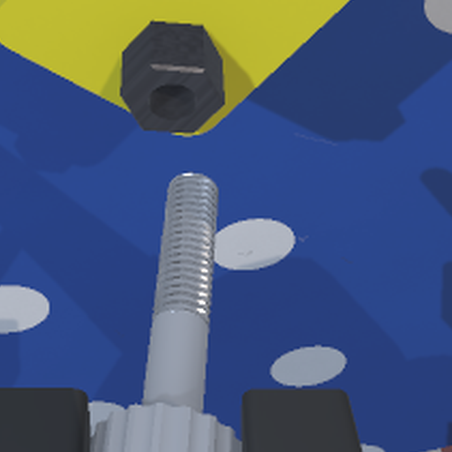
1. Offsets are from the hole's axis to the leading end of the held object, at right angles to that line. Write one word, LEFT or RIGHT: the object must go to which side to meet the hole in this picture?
LEFT
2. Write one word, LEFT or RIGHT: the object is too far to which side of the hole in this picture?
RIGHT
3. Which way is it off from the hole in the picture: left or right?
Right
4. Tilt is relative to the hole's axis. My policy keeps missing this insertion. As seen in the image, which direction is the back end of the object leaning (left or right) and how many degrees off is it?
Left, 5 degrees
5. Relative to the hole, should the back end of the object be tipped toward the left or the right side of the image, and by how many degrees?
Toward the right side, 5 degrees
